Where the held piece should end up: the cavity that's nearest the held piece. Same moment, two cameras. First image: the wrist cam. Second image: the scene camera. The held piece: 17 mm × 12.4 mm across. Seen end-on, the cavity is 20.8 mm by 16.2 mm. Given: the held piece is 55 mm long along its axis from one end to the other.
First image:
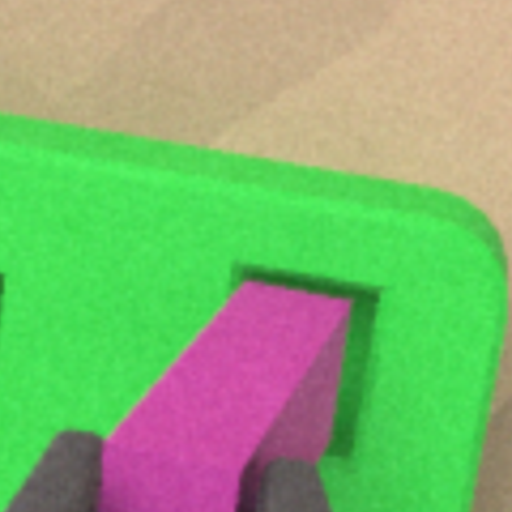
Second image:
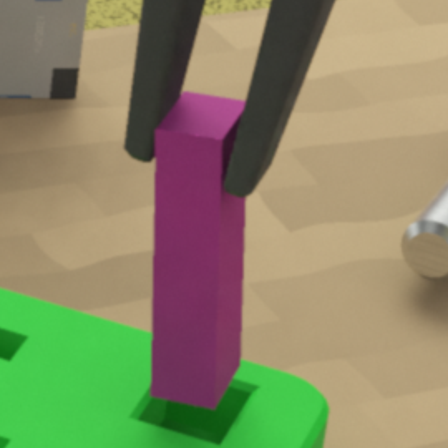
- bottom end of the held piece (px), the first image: (288, 361)
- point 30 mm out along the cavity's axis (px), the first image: (267, 460)
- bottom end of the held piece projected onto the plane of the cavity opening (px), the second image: (193, 395)
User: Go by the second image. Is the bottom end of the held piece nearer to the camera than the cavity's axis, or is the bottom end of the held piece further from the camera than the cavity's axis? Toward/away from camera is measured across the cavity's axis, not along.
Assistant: further
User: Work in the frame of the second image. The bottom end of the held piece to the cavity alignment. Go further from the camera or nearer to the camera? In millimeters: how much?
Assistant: 2 mm nearer
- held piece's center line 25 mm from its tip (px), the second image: (198, 263)
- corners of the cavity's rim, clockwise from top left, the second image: (171, 363), (253, 387), (219, 441), (136, 416)
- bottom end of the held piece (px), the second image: (195, 380)
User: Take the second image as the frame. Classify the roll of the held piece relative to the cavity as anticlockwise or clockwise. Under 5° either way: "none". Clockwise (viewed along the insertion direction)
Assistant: none
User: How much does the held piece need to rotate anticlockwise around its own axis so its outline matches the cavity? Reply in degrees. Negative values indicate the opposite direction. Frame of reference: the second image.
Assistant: -1
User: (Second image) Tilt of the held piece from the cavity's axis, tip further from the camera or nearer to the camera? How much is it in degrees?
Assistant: 1° nearer
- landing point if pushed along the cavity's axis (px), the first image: (290, 352)
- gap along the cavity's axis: 3 mm
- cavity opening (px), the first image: (296, 368)
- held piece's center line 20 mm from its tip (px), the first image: (249, 416)
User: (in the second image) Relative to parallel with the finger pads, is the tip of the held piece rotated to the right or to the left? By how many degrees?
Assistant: 12° right
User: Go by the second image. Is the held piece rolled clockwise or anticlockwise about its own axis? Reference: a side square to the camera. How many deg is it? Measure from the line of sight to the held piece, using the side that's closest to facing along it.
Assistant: 16° clockwise
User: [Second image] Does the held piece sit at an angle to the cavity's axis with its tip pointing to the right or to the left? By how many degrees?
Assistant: 6° right
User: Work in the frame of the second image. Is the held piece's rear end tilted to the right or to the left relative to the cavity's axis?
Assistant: left
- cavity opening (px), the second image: (195, 401)
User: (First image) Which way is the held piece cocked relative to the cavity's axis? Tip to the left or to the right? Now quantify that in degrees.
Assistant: 6° right
